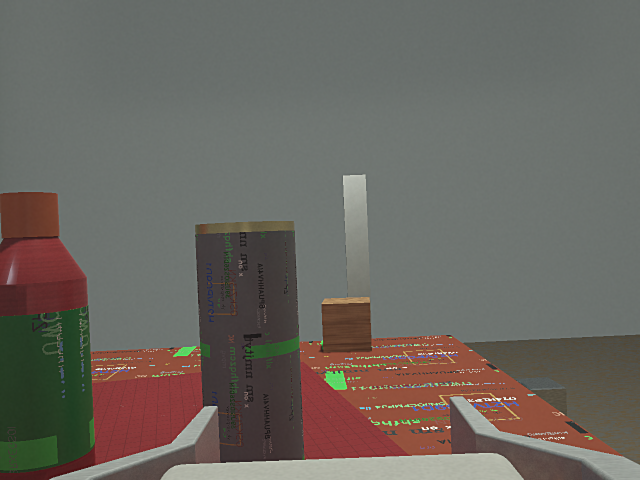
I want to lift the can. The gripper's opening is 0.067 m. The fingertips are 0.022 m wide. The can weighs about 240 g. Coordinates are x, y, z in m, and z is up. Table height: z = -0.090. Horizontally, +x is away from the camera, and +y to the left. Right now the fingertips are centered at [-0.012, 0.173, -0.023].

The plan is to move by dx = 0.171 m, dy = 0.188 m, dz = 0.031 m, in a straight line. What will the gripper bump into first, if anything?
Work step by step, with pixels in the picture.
Path of the gripper's tip: [334, 439] to [5, 295]
Height above the table: 0.067 m to 0.098 m
After 0.174 m, a finger hits the bottle at [1, 347].
Answer: The bottle
